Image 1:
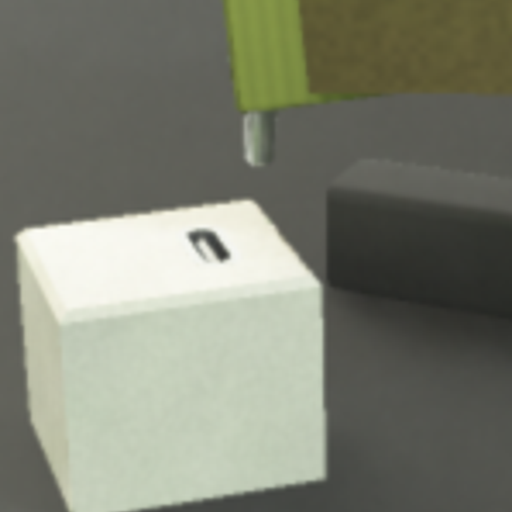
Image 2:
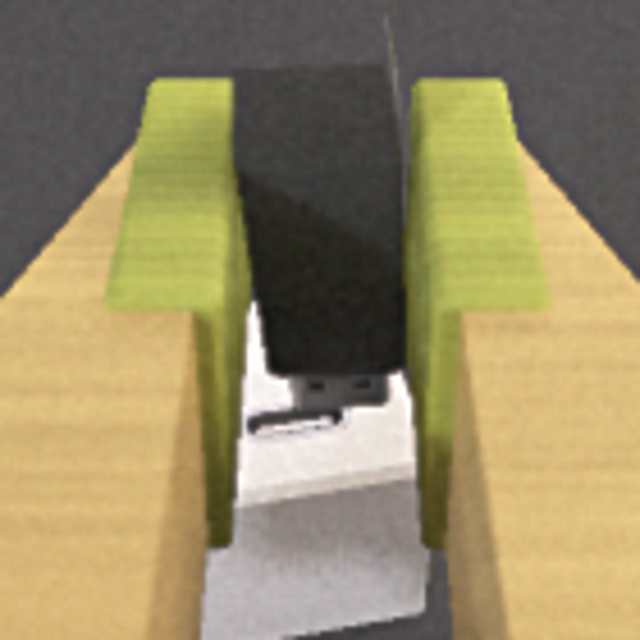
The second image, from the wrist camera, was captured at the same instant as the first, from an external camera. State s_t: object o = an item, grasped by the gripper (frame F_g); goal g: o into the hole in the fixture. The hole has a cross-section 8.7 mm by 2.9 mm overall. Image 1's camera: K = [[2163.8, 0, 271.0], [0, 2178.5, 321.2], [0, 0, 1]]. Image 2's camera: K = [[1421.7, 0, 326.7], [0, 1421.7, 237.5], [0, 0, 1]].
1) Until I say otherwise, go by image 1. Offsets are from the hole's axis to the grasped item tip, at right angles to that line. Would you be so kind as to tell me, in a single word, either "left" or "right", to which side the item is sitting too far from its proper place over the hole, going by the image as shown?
right
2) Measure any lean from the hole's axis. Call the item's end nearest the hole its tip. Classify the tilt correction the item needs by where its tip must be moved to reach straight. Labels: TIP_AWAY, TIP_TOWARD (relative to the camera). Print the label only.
TIP_TOWARD
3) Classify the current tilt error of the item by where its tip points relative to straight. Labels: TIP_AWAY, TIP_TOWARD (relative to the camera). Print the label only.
TIP_AWAY
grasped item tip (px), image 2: (341, 397)
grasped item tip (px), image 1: (257, 148)
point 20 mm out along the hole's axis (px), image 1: (200, 40)
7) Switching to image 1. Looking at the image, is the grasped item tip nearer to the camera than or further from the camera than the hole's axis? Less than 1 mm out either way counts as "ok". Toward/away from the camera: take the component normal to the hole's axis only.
further
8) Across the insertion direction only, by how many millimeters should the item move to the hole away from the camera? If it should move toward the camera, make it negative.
-4.0 mm
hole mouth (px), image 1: (208, 245)
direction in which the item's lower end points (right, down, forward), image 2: [0.06, 0.68, 0.73]
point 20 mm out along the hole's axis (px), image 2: (296, 244)
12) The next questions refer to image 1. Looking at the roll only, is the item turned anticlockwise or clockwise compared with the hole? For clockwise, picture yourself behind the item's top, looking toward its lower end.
clockwise
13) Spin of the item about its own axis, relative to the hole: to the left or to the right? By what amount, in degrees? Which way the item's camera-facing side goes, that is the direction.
left, 13°
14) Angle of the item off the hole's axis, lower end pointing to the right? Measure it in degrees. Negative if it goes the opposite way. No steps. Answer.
-8
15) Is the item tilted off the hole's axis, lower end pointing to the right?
no
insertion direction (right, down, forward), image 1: [0.03, 0.91, 0.41]
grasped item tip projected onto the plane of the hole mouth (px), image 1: (259, 228)
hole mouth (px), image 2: (294, 420)
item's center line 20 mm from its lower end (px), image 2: (326, 229)
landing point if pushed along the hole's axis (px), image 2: (338, 464)
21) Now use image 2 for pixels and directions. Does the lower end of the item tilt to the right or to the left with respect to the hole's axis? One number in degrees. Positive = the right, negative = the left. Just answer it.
5
